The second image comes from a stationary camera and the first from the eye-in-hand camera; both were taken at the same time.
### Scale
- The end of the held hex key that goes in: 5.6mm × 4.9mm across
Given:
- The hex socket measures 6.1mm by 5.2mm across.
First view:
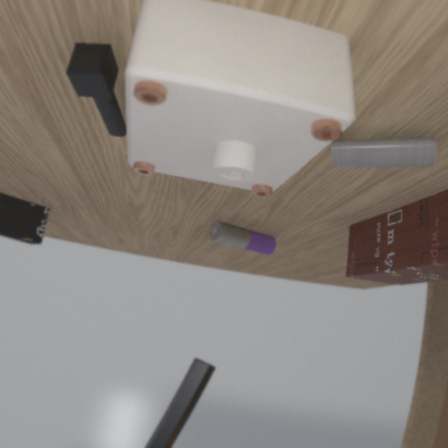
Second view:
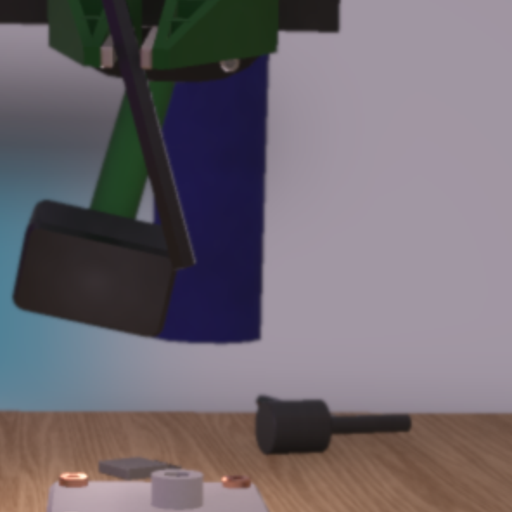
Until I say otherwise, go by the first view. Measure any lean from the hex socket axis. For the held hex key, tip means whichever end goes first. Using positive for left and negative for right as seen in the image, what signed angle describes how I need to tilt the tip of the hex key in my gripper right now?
16°
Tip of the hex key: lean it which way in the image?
Left
